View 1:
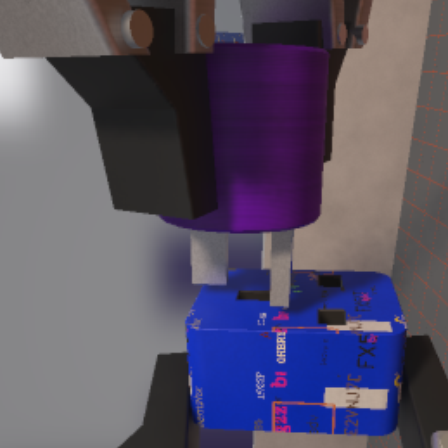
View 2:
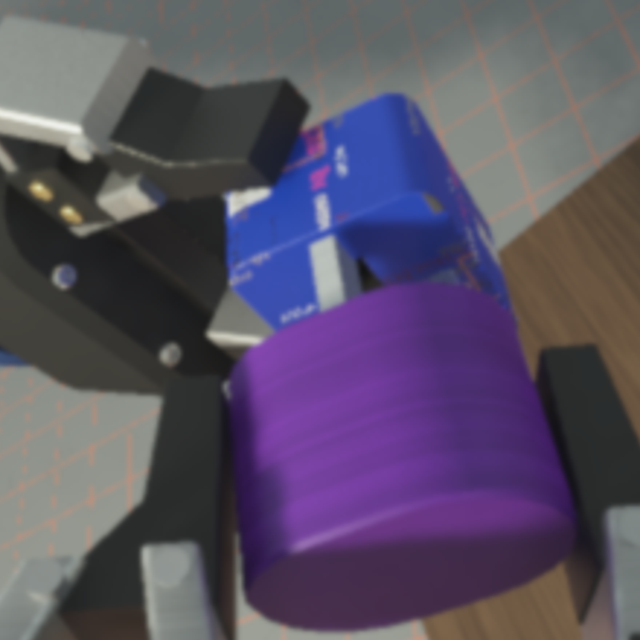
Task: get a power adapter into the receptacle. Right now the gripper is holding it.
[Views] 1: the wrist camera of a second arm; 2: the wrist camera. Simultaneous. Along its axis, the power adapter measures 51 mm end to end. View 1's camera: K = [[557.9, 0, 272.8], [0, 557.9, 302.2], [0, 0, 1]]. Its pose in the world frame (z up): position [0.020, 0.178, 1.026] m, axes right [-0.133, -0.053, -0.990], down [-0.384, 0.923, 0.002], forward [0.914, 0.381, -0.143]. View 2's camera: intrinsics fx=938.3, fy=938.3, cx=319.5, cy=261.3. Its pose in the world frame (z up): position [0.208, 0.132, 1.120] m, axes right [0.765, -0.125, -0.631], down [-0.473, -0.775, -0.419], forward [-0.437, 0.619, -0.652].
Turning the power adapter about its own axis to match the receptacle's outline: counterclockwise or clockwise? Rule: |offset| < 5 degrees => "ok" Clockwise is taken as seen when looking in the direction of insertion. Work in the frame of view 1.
ok
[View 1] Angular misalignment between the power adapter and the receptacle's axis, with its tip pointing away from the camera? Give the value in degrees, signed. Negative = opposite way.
-1.5
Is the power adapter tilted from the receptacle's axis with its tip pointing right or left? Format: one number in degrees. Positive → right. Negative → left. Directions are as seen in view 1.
-1.4
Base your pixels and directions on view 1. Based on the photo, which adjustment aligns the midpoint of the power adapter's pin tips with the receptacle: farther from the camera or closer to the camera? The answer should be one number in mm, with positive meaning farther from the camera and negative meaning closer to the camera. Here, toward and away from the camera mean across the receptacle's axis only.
-2
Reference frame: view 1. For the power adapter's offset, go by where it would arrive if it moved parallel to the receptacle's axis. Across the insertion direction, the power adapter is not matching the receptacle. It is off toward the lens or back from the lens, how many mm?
Back from the lens, 2 mm.
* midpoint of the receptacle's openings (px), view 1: x=290, y=296
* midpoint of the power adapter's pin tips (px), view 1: x=242, y=284
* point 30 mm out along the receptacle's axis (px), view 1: x=291, y=166
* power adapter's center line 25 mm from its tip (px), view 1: x=242, y=177
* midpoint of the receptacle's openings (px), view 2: x=377, y=302
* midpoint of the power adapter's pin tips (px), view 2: x=354, y=276
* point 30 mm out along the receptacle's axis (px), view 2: x=402, y=454
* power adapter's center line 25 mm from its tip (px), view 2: x=379, y=405
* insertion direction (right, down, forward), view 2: [-0.09, -0.75, 0.66]
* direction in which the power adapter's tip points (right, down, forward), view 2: [-0.12, -0.75, 0.65]
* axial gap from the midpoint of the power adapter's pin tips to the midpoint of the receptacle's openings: 2 mm
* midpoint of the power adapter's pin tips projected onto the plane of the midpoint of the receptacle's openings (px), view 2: x=352, y=265
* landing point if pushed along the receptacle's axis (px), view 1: x=242, y=293
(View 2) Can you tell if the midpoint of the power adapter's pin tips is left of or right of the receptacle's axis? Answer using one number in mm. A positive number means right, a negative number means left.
-3
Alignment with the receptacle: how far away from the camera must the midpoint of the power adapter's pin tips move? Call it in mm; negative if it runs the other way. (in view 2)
11
